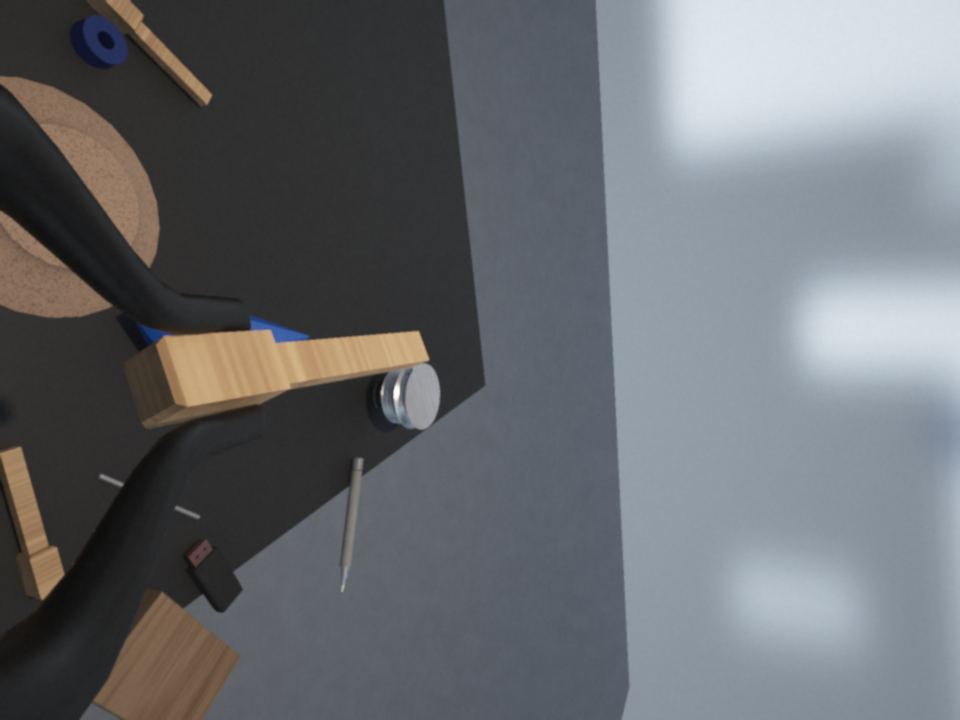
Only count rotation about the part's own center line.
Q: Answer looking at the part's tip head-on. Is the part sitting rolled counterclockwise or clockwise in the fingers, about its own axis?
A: clockwise

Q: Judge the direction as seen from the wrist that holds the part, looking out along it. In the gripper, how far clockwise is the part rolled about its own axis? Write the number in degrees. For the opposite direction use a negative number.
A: -15.2

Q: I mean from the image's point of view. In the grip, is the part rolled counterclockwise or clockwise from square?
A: counterclockwise
